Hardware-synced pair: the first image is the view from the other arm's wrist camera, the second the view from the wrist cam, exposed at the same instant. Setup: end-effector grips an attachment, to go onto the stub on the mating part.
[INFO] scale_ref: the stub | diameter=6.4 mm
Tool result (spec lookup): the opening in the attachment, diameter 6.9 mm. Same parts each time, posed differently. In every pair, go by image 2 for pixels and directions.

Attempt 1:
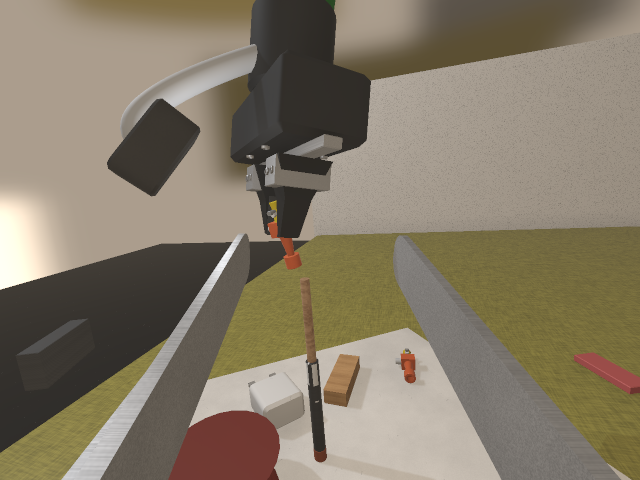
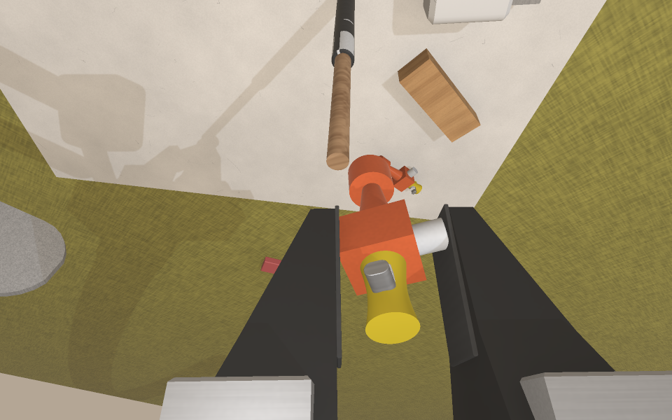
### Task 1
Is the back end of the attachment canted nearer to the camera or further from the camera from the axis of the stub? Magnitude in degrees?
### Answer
nearer, 11°

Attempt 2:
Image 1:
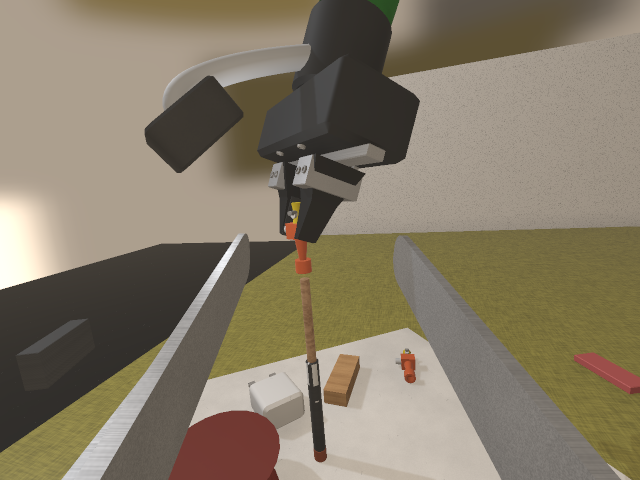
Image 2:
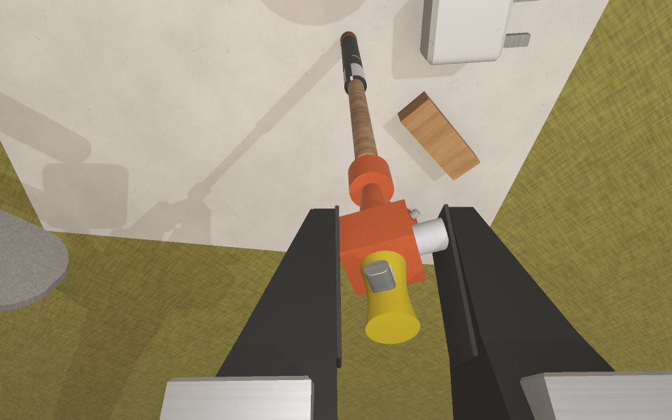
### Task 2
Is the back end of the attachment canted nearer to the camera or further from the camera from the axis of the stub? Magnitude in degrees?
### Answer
0°

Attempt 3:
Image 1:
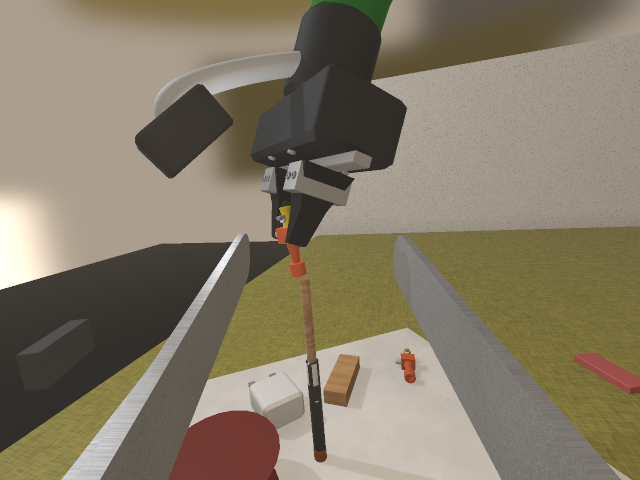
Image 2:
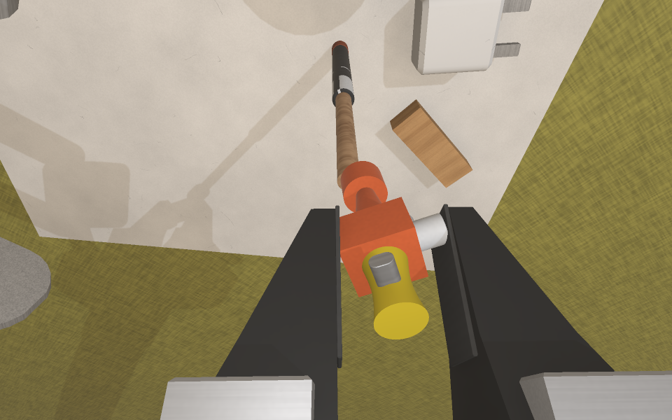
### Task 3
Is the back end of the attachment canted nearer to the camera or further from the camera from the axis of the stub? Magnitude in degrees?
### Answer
nearer, 4°

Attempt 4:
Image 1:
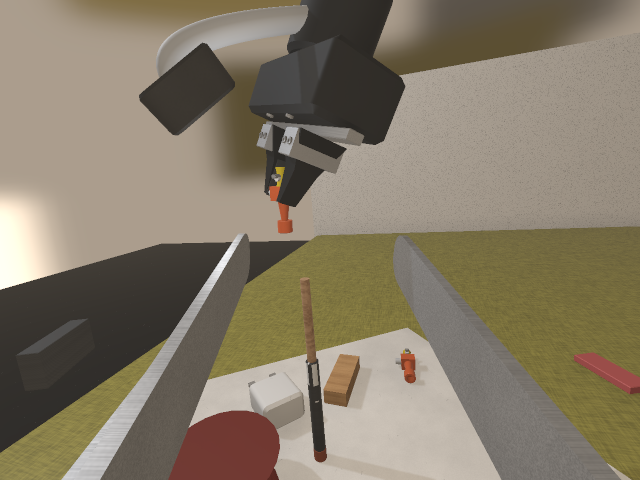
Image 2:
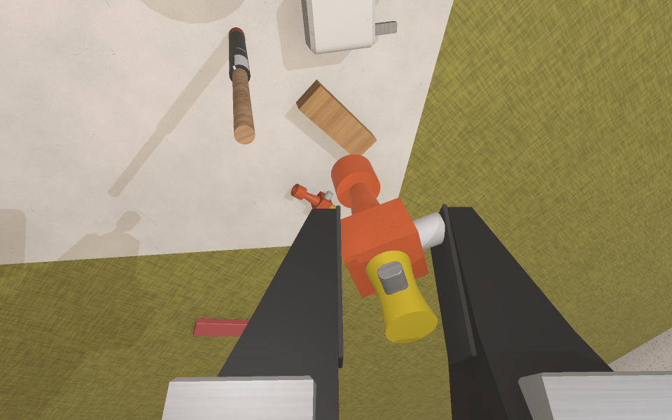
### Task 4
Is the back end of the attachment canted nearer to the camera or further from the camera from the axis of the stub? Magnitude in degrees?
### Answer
0°

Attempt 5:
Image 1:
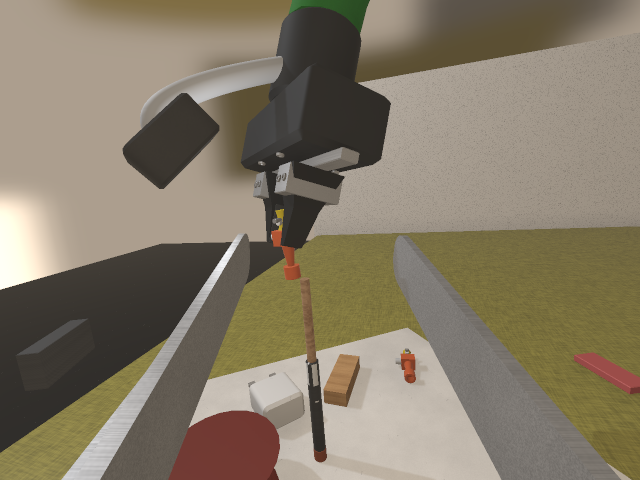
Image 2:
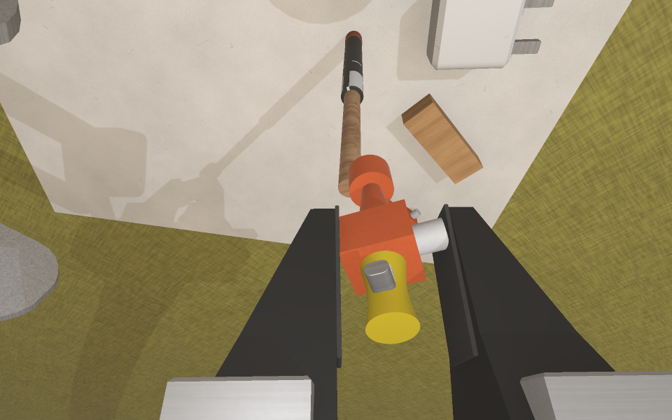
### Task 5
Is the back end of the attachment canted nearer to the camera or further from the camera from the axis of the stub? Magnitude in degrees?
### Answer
nearer, 3°

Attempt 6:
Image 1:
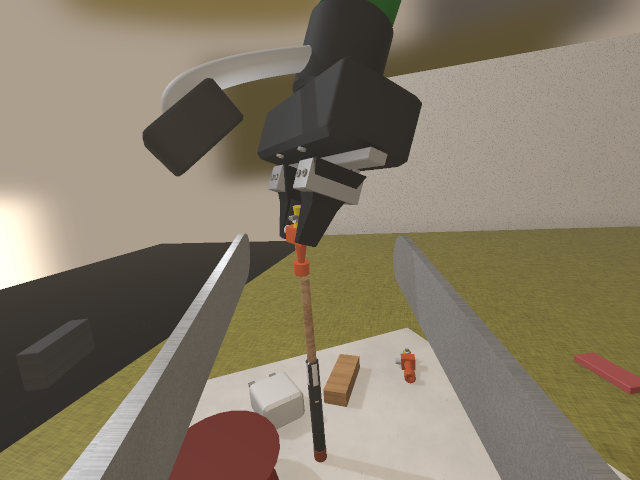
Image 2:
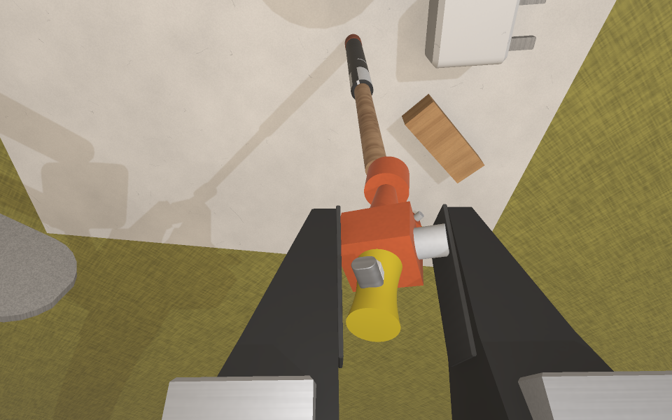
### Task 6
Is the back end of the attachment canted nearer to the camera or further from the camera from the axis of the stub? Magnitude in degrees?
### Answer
nearer, 4°
